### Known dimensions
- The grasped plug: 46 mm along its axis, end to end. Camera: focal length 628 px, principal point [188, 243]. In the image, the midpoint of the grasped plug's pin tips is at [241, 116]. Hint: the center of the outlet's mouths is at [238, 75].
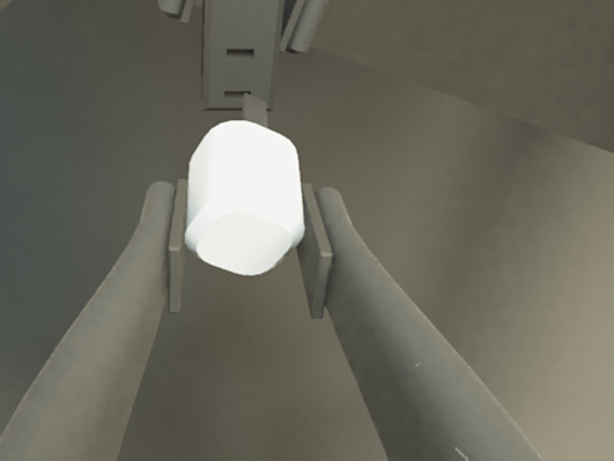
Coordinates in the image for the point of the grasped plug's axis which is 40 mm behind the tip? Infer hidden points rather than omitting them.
[243, 225]
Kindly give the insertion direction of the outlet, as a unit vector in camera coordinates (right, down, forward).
[0.00, -0.65, 0.76]
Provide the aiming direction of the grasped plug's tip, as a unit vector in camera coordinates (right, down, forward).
[0.05, -0.74, 0.67]
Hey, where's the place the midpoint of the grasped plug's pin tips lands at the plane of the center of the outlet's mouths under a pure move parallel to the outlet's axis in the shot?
[238, 85]
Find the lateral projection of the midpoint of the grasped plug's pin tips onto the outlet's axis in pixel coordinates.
[242, 106]
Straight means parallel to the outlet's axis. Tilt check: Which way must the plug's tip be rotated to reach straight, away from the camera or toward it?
The tip must be rotated 7° away from the camera.
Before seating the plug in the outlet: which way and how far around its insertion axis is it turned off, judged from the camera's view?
clockwise 26°
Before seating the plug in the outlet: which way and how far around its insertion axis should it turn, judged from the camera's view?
counterclockwise 26°
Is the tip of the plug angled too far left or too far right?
Too far right
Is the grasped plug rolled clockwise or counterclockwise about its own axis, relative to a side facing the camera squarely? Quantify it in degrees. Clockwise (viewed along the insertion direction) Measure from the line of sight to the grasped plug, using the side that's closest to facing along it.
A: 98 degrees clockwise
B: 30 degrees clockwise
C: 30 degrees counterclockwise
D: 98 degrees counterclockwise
B
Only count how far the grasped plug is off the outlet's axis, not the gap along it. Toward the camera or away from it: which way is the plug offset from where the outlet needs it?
Away
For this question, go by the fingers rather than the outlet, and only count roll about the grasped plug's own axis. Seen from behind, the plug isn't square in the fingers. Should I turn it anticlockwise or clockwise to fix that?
anticlockwise
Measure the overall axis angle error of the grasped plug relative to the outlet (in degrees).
8 degrees
